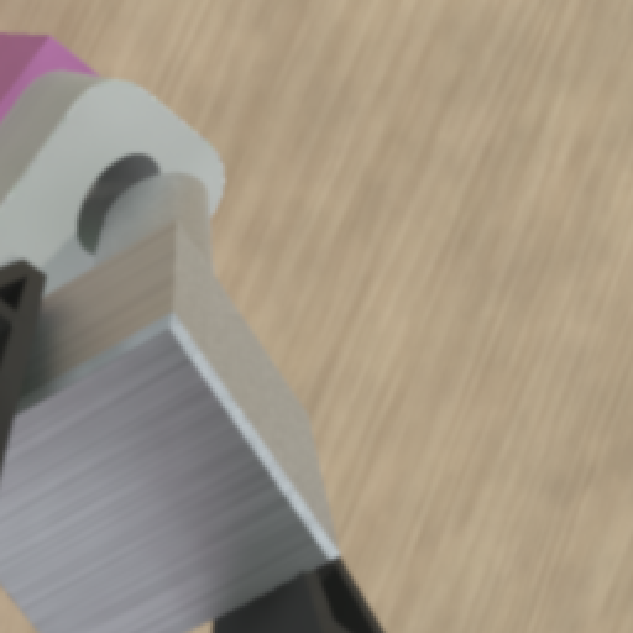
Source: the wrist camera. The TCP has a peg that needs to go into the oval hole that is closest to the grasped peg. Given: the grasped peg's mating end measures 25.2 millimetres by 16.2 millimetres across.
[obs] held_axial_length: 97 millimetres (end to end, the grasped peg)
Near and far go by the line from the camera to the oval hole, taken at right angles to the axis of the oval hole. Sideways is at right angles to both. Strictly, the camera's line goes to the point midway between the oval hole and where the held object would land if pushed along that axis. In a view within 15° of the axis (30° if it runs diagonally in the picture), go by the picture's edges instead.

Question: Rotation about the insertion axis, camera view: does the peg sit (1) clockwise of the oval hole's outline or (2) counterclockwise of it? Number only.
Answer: 1
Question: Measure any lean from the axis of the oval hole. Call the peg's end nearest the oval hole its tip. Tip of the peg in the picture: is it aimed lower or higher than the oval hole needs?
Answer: higher
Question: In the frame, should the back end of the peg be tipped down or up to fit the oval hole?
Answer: up
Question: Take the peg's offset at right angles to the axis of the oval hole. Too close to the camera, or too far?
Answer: Too far.
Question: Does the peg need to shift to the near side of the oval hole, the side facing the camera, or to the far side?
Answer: near
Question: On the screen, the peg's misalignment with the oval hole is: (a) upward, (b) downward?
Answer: (a) upward
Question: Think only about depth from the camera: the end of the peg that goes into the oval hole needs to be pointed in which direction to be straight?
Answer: Toward the camera
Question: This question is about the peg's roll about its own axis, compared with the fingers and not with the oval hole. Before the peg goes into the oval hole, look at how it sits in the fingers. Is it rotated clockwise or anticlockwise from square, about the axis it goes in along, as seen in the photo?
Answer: It's rotated clockwise from square.
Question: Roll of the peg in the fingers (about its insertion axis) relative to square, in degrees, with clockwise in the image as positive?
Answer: 17°
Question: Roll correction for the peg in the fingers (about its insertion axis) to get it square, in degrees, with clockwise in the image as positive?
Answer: -17°
